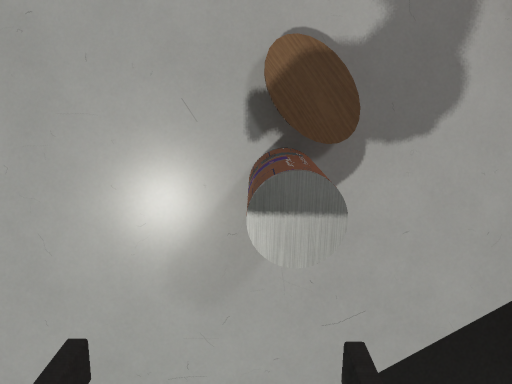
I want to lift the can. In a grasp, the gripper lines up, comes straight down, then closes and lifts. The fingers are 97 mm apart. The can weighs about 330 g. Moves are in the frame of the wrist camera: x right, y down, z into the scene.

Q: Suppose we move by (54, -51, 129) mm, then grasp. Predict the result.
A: It's held firmly, and lifts cleanly.
